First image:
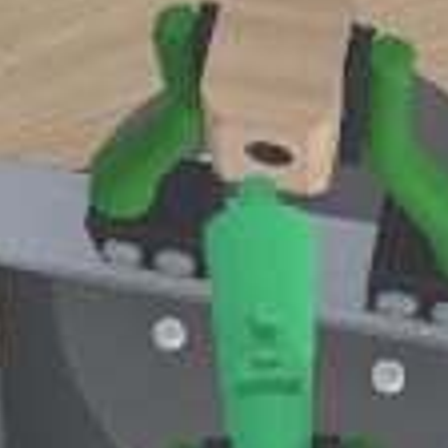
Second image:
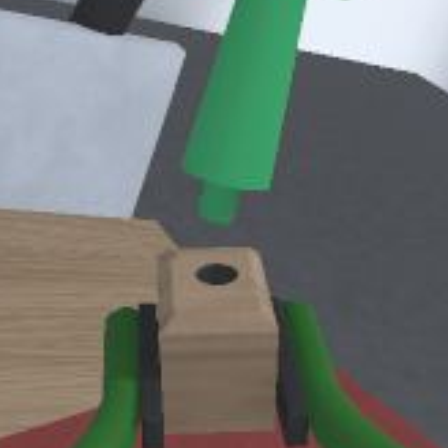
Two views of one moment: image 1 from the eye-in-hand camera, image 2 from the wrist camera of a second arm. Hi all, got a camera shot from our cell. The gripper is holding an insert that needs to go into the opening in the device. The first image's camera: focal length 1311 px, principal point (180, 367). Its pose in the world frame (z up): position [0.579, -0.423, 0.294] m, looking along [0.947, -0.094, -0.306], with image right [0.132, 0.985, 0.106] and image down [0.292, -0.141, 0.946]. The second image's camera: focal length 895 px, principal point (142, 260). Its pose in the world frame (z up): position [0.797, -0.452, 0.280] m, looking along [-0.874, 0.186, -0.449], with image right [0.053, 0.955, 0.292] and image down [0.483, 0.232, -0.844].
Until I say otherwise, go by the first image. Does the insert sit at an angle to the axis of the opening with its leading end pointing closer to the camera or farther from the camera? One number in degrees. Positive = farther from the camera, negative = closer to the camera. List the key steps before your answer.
If it were straight, the insert would be seen about 67° from end-on
It's seen about 56° from end-on
Its tail end leans 67 - 56 = 11° closer to the camera, so its leading end points farther from the camera
So: 11
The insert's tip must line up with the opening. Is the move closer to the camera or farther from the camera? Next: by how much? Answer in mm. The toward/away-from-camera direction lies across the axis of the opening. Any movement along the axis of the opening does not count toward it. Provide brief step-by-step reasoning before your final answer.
The first image: leading end at (256, 185), opening at (268, 154)
The second image: leading end at (214, 218), opening at (216, 274)
Let g be the gap along the axis, d the offset away from the first image's camera, and s the offset to the right in the first image
s ≈ -0.5 mm
In the first image it looks 3.3 mm out along the axis: 0.91 g + 0.42 d = 3.3
In the second image it looks 6.8 mm out along the axis: 0.87 g - 0.5 d - 0.02 s = 6.8
Solving: g = 5.5 mm, d = -4.0 mm
So: 4.0 mm farther
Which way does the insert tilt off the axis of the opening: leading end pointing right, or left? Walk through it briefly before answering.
Leading end at (256, 185)
20 mm back along its center line: (266, 365)
If it were straight, that would be at (212, 374)
The difference has a component of 49.3 px right
At about 10.5 px/mm, that's 49.3 / 10.5 = 4.7 mm
Its tail end leans asin(4.7 / 20) = 14° that way, so its leading end points left
So: Left
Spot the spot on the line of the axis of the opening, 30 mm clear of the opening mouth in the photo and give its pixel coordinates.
(205, 429)
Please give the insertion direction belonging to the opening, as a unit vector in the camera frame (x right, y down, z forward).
[0.22, -0.94, 0.26]
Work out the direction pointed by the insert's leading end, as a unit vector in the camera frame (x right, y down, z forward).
[-0.02, -0.90, 0.44]
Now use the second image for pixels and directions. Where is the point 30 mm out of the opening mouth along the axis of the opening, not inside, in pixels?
(217, 27)
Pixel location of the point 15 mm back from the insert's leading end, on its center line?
(245, 98)
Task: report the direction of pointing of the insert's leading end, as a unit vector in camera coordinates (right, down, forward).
[-0.22, 0.92, 0.32]
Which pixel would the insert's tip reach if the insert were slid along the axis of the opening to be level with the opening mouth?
(214, 257)
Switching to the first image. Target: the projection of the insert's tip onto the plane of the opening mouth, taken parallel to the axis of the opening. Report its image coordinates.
(267, 136)
